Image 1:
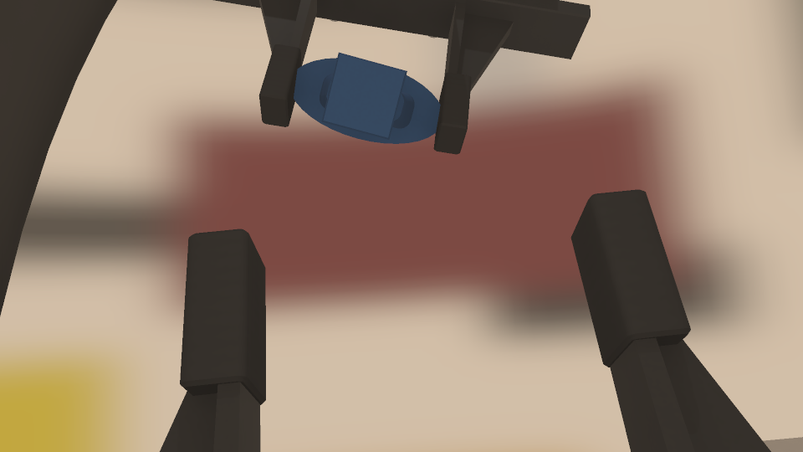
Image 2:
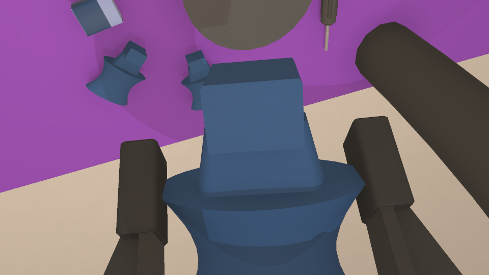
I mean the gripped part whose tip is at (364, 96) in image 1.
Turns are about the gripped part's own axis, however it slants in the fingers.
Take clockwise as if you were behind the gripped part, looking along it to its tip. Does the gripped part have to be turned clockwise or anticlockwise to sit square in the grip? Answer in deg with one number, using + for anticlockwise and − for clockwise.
-6
